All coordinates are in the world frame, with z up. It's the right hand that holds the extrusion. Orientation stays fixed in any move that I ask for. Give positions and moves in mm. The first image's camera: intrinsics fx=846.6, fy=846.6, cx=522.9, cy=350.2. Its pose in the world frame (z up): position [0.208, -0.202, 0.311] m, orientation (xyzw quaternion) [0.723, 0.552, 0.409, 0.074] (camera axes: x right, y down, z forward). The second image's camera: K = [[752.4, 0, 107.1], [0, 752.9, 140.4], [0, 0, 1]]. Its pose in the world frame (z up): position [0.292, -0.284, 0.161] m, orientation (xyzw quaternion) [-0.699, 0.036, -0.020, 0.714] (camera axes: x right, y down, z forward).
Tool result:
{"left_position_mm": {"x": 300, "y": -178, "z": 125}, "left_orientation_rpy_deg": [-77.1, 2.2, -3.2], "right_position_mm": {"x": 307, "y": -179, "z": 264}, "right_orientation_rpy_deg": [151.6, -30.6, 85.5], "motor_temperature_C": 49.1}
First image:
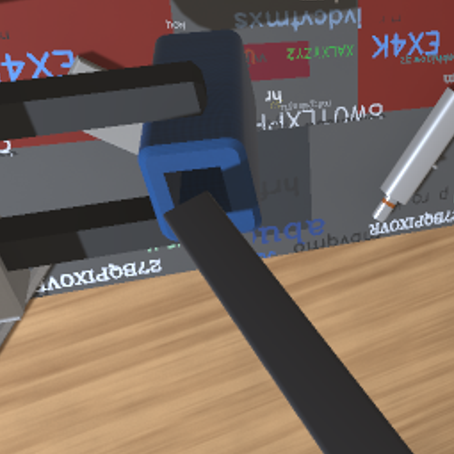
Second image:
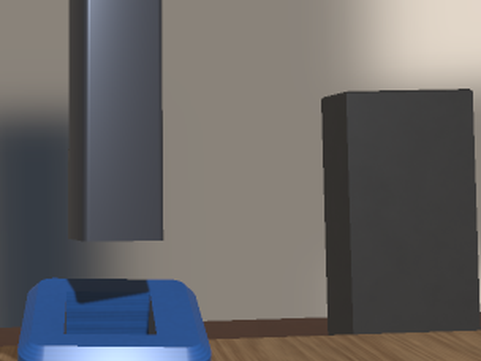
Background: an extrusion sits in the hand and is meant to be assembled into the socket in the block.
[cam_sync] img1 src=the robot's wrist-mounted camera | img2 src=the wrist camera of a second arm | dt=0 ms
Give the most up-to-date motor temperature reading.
49.1 C
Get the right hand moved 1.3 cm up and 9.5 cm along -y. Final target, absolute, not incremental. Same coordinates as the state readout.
{"x": 307, "y": -274, "z": 277}
